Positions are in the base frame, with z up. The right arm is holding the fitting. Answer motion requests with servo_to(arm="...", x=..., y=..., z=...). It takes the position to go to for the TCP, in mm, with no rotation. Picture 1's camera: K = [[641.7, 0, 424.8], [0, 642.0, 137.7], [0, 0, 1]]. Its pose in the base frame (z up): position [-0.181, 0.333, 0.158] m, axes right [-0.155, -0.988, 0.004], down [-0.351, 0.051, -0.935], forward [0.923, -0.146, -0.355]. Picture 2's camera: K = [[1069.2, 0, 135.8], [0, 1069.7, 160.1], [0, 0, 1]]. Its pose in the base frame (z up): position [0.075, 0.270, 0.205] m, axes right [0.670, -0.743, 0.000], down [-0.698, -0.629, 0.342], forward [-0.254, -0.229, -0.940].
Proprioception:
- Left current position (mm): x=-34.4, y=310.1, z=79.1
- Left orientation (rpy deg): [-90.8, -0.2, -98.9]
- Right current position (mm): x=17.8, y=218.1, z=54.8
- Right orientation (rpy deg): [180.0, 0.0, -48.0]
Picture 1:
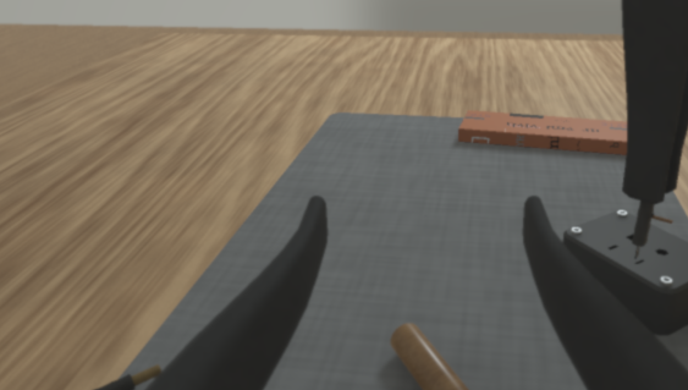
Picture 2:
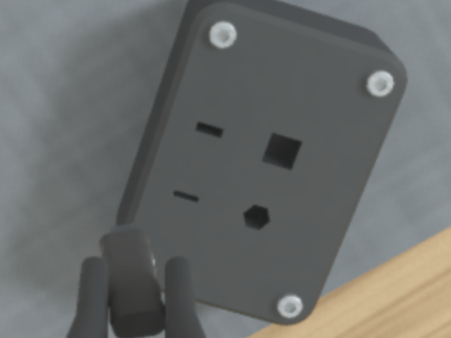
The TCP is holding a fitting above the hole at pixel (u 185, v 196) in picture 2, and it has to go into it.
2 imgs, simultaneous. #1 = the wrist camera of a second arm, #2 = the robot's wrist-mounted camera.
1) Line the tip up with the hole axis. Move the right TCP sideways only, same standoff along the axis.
servo_to(arm="right", x=27.5, y=210.8, z=54.8)

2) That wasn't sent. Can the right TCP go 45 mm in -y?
servo_to(arm="right", x=17.8, y=173.1, z=54.8)

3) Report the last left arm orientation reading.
[-90.8, -0.2, -98.9]
